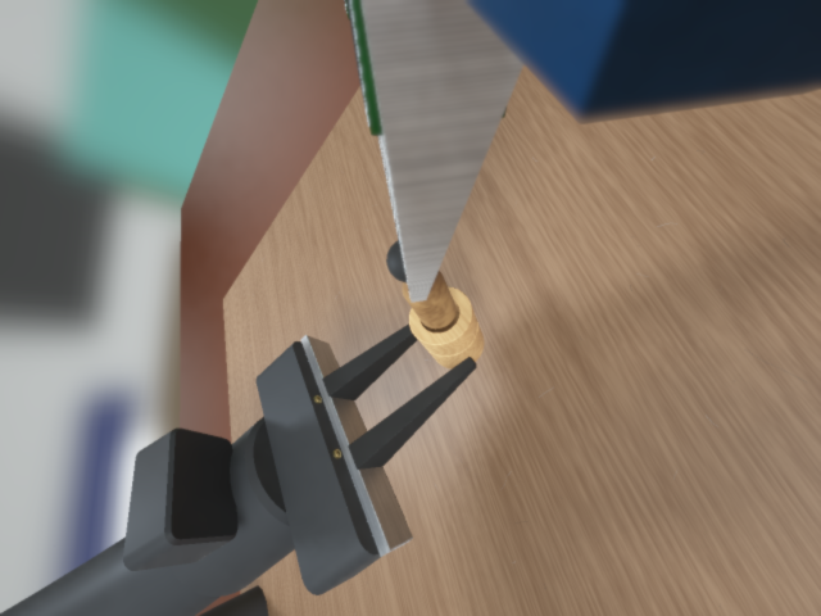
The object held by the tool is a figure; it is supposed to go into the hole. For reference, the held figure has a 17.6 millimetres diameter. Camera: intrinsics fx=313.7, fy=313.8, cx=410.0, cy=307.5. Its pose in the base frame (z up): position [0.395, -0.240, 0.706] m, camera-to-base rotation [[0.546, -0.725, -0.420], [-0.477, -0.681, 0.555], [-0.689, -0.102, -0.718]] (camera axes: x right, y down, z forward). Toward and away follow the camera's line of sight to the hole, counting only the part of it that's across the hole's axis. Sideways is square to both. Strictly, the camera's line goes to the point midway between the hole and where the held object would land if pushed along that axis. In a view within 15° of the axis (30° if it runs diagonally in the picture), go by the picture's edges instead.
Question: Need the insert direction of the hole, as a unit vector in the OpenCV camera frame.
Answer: [0.34, 0.45, 0.82]
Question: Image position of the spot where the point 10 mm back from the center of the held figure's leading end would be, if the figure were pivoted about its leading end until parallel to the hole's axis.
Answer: [431, 301]
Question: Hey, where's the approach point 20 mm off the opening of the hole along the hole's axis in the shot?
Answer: [427, 293]
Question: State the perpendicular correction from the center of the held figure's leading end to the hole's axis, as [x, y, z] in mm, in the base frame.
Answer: [0.2, 1.7, -0.1]
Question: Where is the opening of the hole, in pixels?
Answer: [439, 314]
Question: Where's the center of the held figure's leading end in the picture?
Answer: [437, 311]
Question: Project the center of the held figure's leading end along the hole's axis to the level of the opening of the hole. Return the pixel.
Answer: [440, 316]
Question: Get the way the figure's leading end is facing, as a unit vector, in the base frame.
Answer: [-0.50, 0.02, -0.87]
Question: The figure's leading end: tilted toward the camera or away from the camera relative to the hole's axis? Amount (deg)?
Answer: 2° away
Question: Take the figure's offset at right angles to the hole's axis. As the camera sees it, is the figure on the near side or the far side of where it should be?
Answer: the near side
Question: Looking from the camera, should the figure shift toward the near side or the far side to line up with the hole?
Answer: Far side
